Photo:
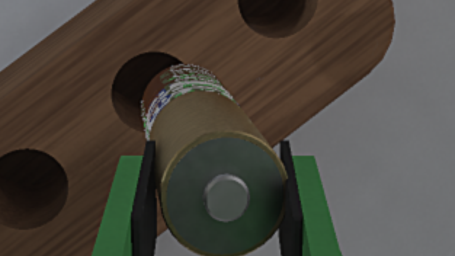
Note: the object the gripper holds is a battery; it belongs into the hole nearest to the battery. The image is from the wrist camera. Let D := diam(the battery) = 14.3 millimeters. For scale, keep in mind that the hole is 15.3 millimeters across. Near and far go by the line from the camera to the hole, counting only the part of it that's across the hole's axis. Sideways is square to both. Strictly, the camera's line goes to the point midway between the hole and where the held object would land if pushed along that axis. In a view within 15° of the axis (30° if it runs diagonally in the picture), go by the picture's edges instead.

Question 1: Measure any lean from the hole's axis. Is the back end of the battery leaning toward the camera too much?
Yes
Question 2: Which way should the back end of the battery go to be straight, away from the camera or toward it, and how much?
Away from the camera, 6.1 degrees.
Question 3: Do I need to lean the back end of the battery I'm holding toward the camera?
No.
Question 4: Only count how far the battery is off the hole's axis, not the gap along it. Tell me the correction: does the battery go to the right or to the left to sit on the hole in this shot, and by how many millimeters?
To the left, 3.9 millimeters
